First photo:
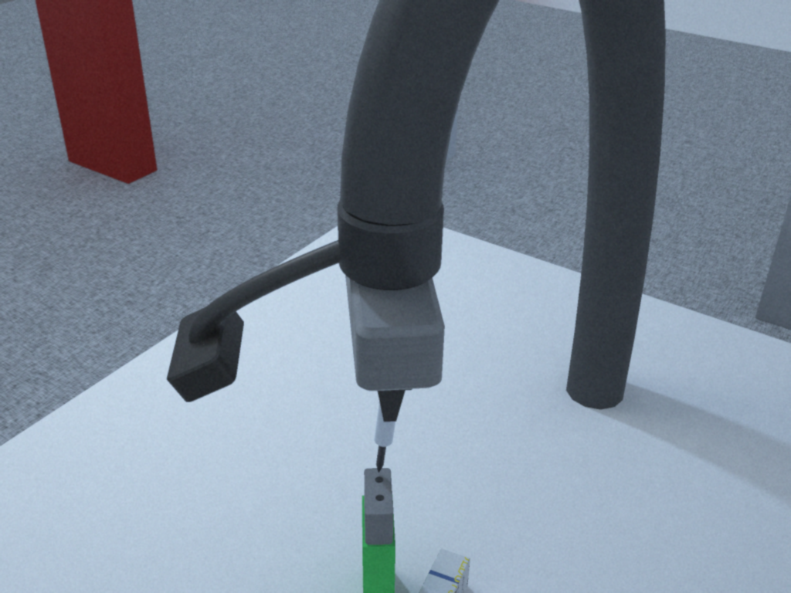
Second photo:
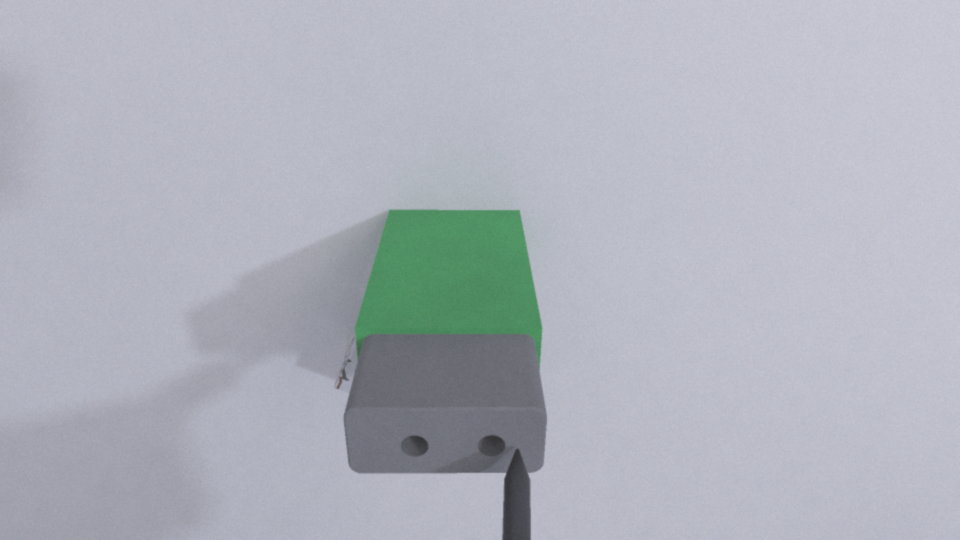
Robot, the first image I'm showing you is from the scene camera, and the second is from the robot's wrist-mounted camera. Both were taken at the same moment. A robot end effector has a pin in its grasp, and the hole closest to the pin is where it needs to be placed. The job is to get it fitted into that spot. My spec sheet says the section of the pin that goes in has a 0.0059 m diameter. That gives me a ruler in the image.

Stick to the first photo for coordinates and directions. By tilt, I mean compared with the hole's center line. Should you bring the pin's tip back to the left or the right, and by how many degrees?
The right, 5°
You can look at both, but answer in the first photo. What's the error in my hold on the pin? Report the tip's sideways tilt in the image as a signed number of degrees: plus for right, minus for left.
-5°
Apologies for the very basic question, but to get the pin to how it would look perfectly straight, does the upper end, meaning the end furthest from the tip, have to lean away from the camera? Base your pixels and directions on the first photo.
Yes
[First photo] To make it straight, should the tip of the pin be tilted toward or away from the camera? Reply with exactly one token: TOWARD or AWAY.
TOWARD
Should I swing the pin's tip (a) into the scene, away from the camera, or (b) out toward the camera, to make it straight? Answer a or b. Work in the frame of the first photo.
b
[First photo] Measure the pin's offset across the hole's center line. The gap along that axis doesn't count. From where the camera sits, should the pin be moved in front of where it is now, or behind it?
in front
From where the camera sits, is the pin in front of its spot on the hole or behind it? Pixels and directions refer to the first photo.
behind
